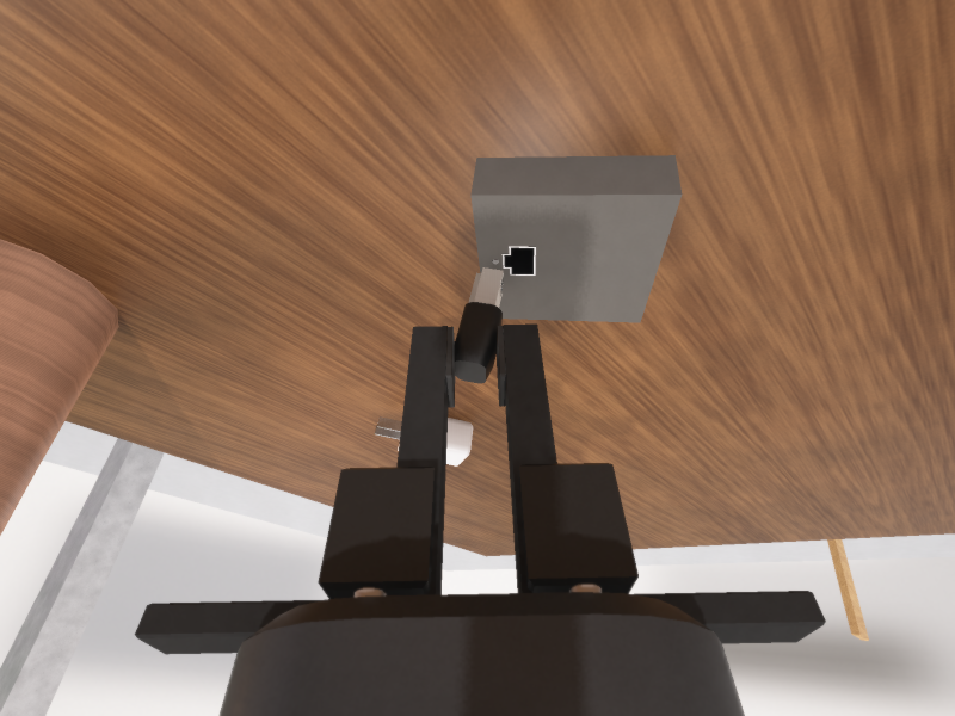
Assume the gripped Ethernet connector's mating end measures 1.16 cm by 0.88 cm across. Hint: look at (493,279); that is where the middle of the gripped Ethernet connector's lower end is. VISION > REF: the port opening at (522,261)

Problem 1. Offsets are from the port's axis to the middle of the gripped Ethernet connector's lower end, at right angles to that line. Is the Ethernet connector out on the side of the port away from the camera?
Yes
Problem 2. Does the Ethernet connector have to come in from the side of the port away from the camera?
Yes
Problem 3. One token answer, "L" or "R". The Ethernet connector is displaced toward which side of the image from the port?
L
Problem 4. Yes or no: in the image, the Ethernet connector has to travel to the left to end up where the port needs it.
No
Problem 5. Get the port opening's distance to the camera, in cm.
16.2 cm
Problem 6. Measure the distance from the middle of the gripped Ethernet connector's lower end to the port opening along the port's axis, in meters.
0.003 m
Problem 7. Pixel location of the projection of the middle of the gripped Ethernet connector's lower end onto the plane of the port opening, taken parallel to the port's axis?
(494,272)
